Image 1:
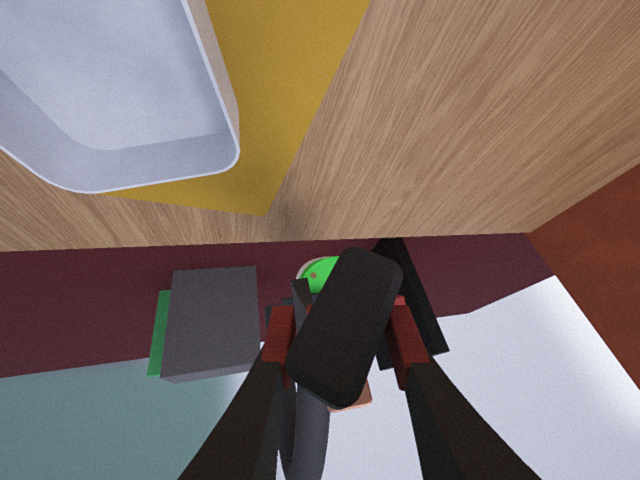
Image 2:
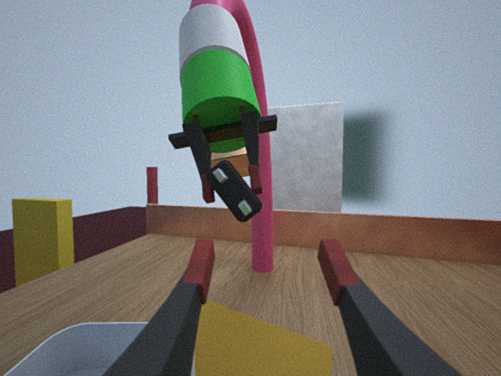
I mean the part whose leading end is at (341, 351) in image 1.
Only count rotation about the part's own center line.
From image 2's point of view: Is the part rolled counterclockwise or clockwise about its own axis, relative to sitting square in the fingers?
Counterclockwise
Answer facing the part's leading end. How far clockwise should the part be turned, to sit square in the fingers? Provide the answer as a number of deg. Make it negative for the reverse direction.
27.3
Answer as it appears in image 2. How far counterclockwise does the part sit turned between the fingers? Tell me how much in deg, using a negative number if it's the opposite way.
27.3
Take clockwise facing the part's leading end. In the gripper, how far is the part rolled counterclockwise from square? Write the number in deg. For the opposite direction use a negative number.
27.3
